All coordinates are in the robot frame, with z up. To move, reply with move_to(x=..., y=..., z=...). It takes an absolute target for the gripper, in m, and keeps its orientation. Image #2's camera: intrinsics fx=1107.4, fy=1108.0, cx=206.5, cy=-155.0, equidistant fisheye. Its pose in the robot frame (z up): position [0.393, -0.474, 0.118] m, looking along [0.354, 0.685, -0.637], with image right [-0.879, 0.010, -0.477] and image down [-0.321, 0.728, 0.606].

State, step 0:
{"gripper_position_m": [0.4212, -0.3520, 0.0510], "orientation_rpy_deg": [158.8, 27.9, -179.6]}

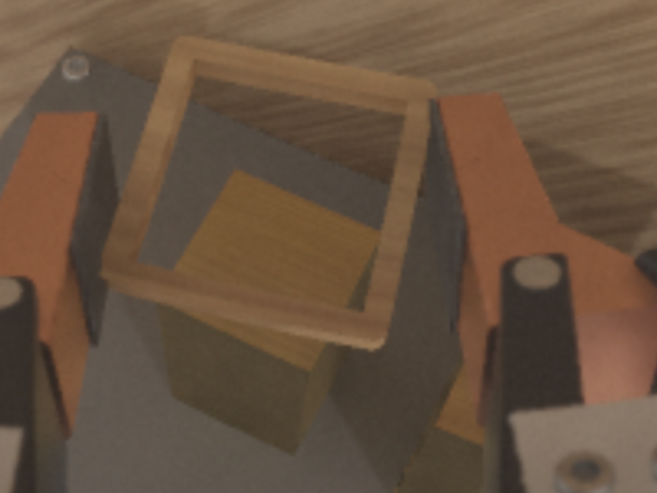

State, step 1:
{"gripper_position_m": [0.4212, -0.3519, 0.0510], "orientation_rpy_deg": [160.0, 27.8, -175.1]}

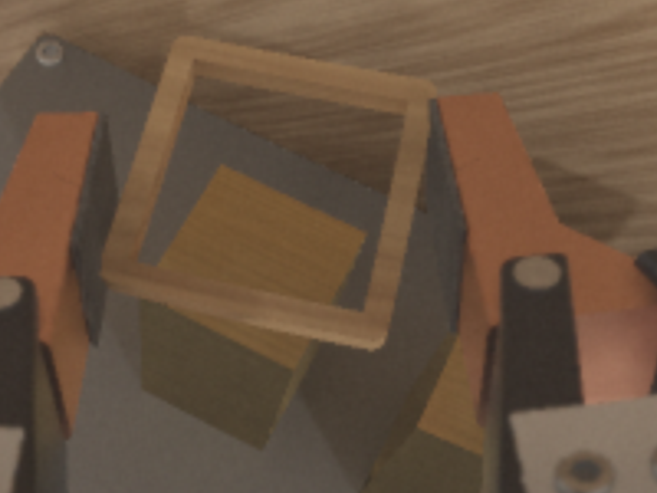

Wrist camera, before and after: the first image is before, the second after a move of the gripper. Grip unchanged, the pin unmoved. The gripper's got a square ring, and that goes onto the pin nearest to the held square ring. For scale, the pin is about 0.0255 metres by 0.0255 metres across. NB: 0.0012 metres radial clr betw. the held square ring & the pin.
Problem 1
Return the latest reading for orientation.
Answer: [160.0, 27.8, -175.1]
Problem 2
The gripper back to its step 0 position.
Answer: move_to(x=0.4212, y=-0.3520, z=0.0510)
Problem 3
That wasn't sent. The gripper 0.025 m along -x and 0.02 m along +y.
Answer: move_to(x=0.3962, y=-0.3319, z=0.0510)
